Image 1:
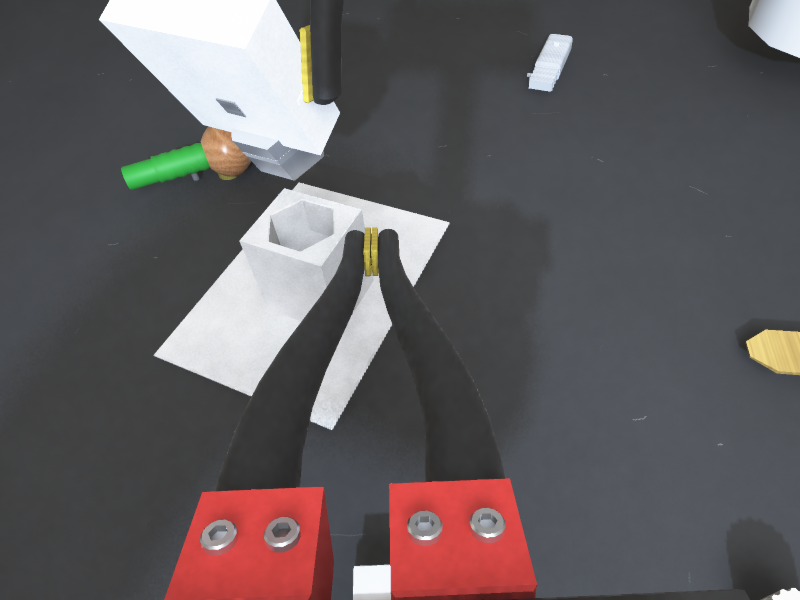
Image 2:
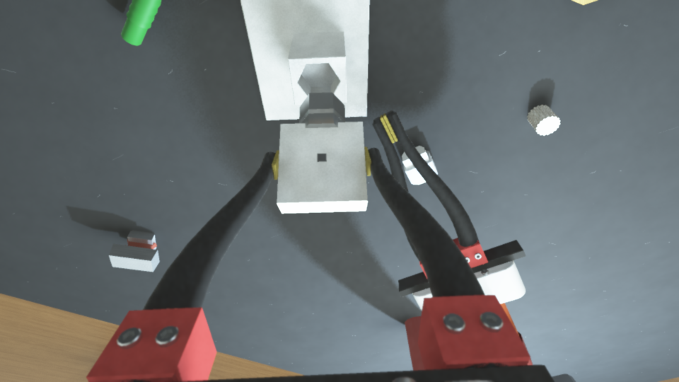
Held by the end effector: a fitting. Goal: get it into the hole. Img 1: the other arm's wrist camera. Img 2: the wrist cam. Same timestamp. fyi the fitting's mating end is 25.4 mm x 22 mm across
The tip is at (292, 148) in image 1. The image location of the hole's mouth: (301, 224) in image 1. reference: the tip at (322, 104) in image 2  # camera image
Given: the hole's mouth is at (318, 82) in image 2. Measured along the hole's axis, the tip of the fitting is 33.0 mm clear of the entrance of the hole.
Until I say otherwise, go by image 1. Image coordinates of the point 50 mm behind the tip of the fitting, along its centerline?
(209, 41)
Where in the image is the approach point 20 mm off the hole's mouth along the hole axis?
(289, 182)
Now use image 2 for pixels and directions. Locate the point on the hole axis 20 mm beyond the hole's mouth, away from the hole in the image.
(317, 97)
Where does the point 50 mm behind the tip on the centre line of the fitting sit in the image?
(322, 186)
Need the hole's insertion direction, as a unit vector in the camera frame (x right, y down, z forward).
[-0.02, -0.70, 0.72]
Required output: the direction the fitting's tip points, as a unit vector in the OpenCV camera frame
[-0.03, -0.93, 0.38]
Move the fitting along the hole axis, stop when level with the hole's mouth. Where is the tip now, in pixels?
(323, 77)
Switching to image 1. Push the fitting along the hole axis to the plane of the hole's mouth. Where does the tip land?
(311, 221)
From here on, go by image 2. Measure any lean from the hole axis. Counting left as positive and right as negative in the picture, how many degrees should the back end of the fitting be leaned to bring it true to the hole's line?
3°
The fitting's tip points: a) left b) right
a
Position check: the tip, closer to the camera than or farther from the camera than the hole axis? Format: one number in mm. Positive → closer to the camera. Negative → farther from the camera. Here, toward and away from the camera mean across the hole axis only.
3.0
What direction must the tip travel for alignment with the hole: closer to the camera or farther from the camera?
farther
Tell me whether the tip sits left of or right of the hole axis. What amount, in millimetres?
right, 2.7 mm
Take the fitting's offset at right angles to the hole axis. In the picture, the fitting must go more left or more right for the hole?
More left
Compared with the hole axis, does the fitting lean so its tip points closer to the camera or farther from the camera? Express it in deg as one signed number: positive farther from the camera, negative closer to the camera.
-23
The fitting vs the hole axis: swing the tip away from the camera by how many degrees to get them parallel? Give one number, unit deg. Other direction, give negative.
23
